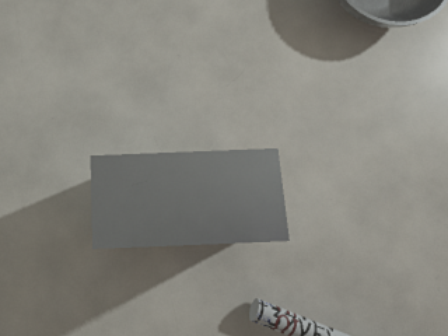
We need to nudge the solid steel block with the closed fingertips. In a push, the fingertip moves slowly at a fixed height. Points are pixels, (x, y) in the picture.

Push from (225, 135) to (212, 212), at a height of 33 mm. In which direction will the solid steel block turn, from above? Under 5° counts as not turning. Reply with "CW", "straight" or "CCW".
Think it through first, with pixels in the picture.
In the picture, it goes mostly down.
The center of mass is at (177, 202).
The push's line passes right of the center of mass.
Pushing down, right of the center of mass, turns it clockwise.
Answer: CW
